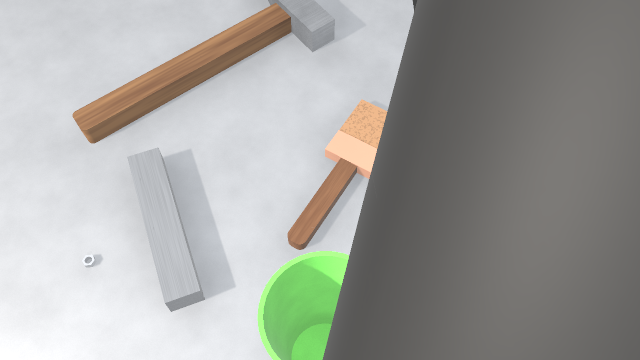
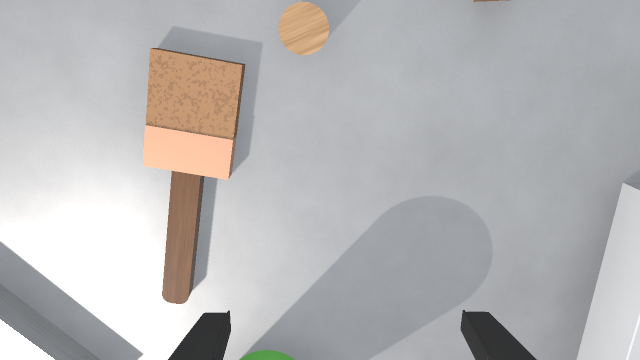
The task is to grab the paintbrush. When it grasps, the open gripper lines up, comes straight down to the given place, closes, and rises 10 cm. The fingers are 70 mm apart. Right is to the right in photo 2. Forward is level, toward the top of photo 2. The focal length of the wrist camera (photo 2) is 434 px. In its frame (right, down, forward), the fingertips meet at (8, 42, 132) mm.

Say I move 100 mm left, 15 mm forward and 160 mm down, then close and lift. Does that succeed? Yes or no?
No

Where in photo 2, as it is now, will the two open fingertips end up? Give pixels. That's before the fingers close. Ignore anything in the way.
(118, 148) and (228, 148)

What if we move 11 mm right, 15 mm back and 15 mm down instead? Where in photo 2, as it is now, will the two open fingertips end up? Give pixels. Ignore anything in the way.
(271, 330) and (472, 330)

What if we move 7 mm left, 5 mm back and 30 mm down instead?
(228, 281) and (416, 281)
